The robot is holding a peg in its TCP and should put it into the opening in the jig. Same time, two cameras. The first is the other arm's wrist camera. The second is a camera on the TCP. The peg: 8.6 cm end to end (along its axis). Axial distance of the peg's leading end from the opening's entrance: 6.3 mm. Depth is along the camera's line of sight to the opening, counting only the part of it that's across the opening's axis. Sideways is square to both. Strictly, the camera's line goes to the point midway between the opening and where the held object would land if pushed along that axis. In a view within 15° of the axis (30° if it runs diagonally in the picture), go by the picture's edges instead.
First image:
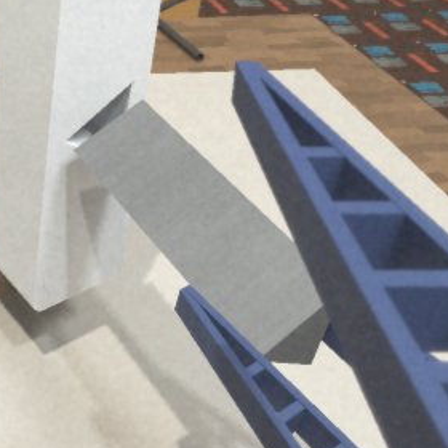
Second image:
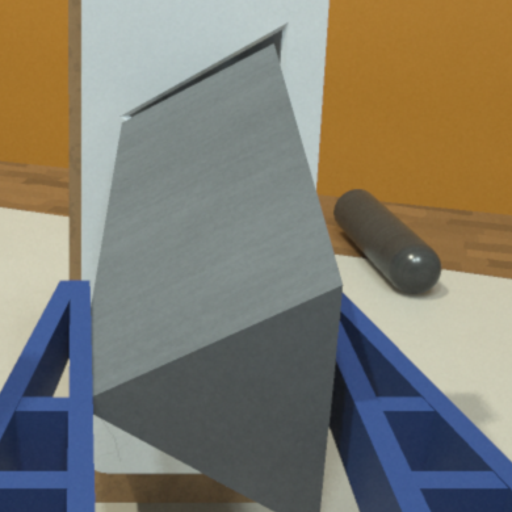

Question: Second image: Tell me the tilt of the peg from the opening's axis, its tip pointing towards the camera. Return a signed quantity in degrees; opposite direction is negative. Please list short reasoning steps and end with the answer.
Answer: Tip at [219, 125]
50 mm back along its center line: [230, 252]
If it were straight, that would be at [267, 218]
The difference has a component of 13.2 px farther from the camera
At about 7.37 px/mm, that's 13.2 / 7.37 = 1.8 mm
Its tail end leans asin(1.8 / 50) = 2° that way, so its tip points closer to the camera
Final answer: 2
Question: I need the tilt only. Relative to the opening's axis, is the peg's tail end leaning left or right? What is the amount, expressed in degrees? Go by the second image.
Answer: Left, 7°
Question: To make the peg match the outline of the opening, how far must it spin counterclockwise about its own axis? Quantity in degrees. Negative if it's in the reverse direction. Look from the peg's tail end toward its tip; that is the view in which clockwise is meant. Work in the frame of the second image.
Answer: 0
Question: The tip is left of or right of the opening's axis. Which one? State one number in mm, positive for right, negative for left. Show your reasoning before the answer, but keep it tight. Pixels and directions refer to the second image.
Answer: Tip at [219, 125], opening at [228, 116]
Gap along the axis ≈ 6.3 mm
Pushed straight in, it lands at [214, 116]
Its miss has a component of 12.0 px left
Scale that way ≈ 5.76 px/mm
Offset = 12.0 / 5.76 = 2.1 mm
Final answer: -2.1
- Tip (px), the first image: [114, 138]
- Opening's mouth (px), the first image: [108, 127]
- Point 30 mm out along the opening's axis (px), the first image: [169, 173]
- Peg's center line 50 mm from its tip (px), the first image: [211, 241]
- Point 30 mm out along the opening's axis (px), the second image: [254, 162]
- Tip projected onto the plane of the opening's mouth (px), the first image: [103, 129]
